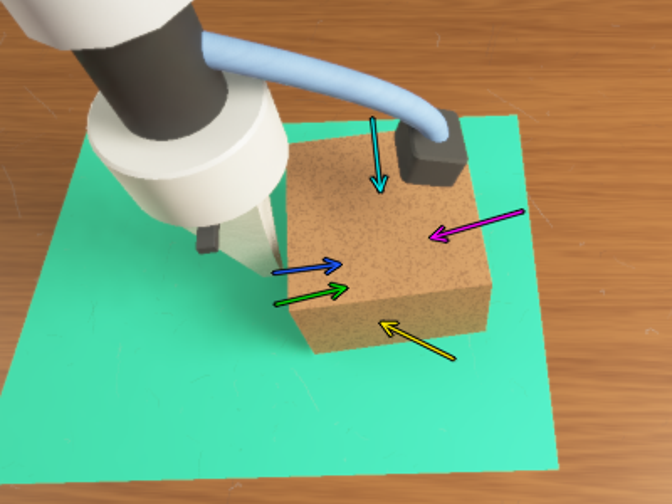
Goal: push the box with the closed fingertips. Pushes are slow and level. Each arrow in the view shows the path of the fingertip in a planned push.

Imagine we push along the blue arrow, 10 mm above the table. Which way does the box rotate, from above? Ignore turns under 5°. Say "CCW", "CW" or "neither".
neither
